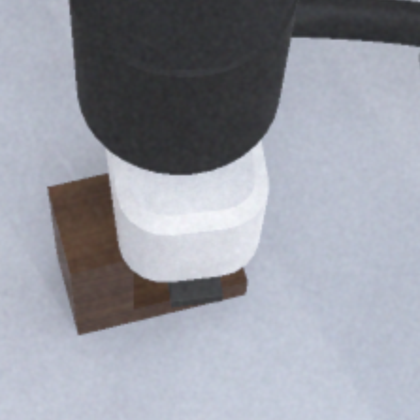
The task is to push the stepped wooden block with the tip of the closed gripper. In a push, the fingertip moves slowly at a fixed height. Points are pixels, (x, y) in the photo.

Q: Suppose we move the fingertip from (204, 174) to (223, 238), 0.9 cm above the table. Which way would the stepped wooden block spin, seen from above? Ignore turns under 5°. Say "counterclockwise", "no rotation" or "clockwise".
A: clockwise
